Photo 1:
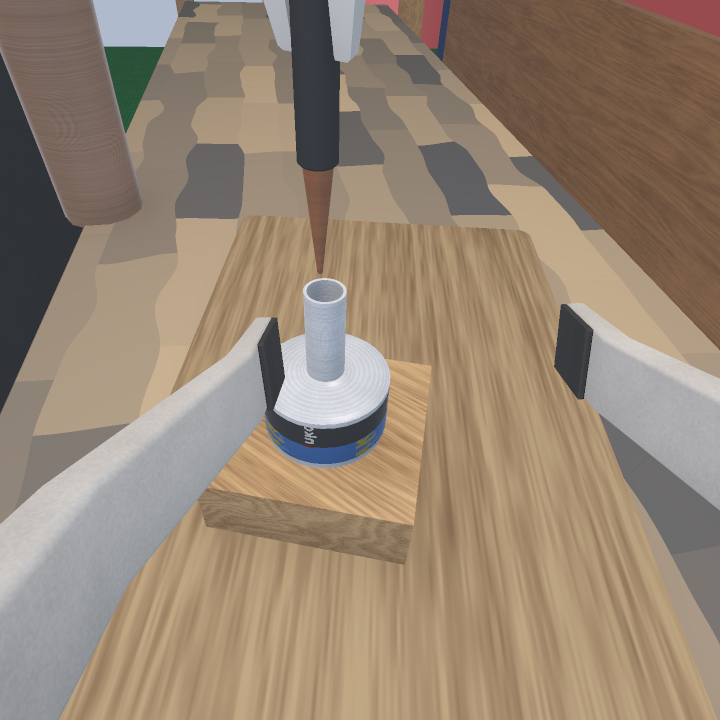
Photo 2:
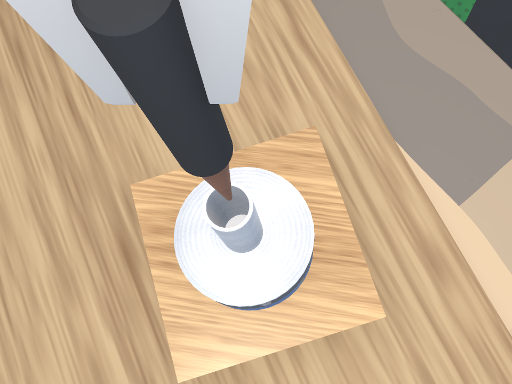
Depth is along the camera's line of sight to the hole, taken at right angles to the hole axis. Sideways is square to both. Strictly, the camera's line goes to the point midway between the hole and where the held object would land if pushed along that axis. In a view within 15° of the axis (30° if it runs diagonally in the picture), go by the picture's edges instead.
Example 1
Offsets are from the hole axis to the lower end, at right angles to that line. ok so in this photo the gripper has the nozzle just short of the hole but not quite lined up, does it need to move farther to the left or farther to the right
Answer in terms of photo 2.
farther to the left
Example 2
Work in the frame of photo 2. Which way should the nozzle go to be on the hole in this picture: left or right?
left
